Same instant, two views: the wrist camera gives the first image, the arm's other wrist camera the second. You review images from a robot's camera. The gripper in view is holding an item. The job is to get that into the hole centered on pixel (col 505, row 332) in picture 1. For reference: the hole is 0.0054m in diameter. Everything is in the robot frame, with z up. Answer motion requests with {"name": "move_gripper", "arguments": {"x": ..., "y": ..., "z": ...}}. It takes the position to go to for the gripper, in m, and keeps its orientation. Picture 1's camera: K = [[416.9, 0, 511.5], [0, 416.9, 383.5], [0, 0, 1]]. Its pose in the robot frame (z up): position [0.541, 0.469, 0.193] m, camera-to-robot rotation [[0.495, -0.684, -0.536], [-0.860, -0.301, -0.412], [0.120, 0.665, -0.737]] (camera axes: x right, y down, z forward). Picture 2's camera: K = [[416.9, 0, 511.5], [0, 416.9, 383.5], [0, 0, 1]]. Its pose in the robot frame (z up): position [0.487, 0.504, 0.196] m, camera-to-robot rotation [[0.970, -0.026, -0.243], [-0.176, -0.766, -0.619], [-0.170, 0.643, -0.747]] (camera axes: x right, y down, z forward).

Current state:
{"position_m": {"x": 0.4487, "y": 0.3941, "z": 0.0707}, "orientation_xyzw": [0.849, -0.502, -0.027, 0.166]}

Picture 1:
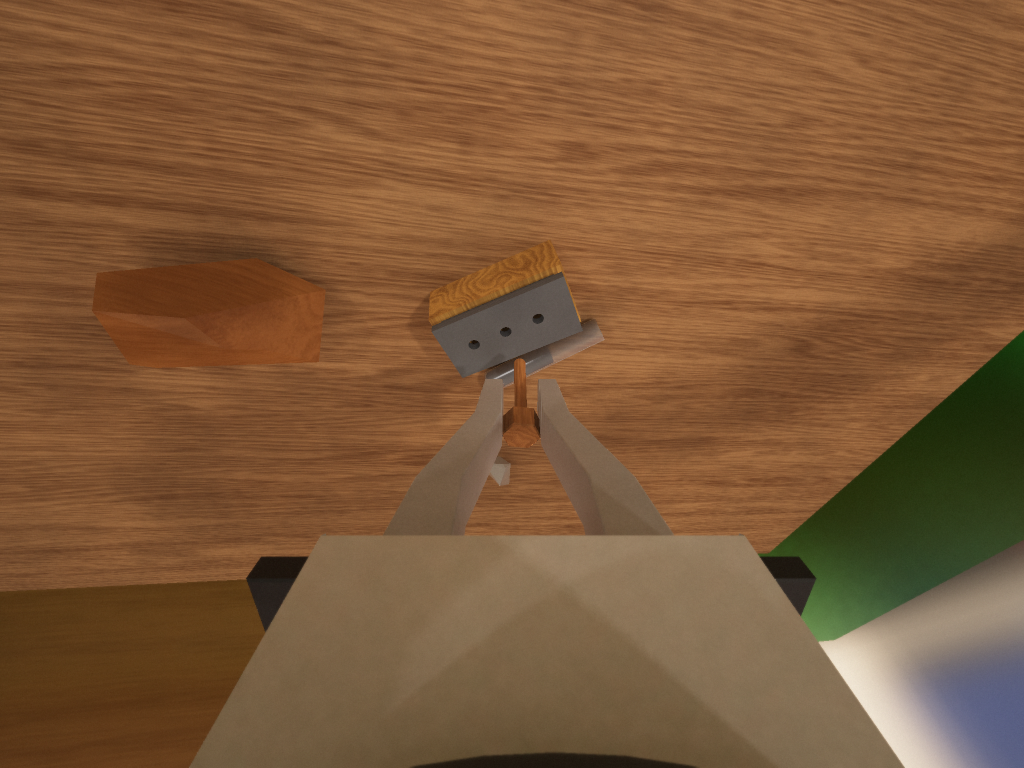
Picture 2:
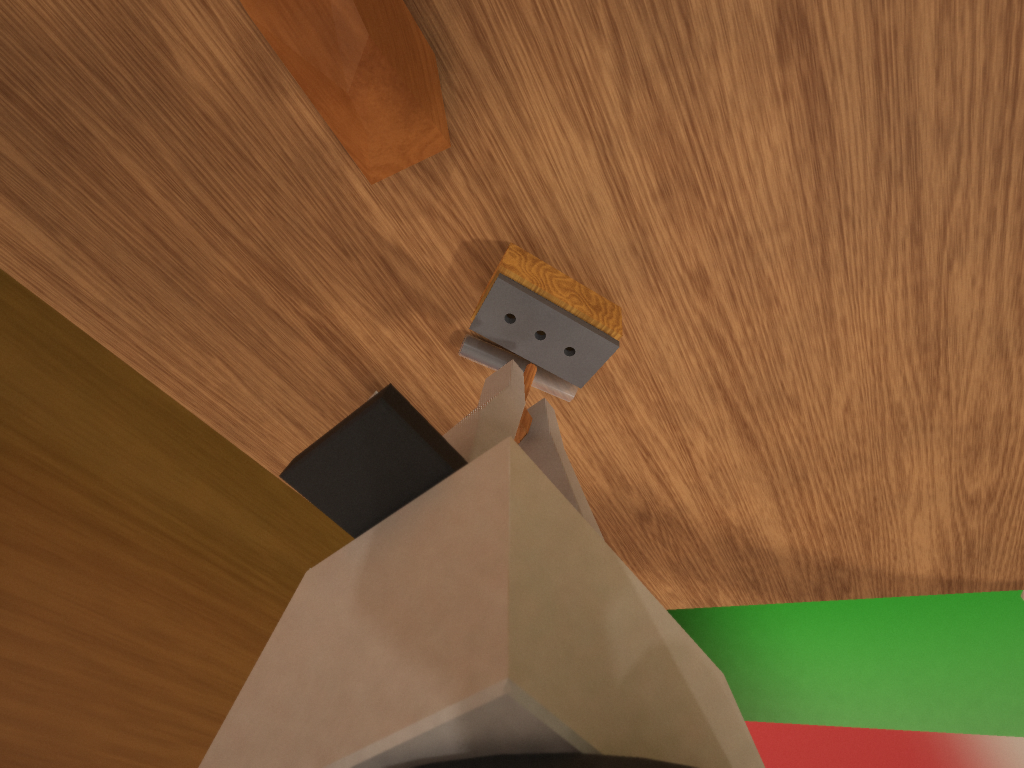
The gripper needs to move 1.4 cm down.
{"name": "move_gripper", "arguments": {"x": 0.4487, "y": 0.3941, "z": 0.0567}}
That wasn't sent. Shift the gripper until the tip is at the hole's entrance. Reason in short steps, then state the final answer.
Now at {"x": 0.4487, "y": 0.3941, "z": 0.0707}
Move by {"x": 0.0030, "y": 0.0068, "z": -0.0159}
x: 0.4487 + 0.0030 = 0.4517
y: 0.3941 + 0.0068 = 0.4009
z: 0.0707 - 0.0159 = 0.0548
=> {"name": "move_gripper", "arguments": {"x": 0.4517, "y": 0.4009, "z": 0.0548}}
